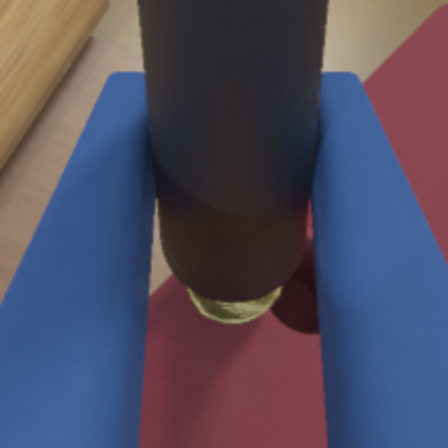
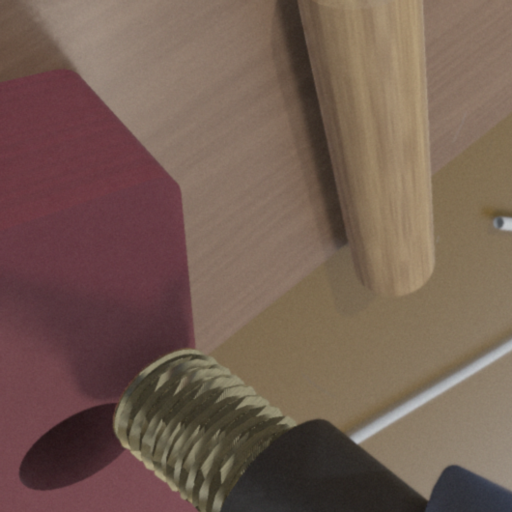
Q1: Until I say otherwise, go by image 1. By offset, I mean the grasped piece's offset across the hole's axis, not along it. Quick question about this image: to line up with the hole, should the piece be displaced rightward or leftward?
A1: It should be displaced rightward.

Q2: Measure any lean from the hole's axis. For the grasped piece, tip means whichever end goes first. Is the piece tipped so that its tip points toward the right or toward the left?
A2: Its tip points toward the right.

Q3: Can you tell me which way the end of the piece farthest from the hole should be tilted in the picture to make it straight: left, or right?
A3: Right
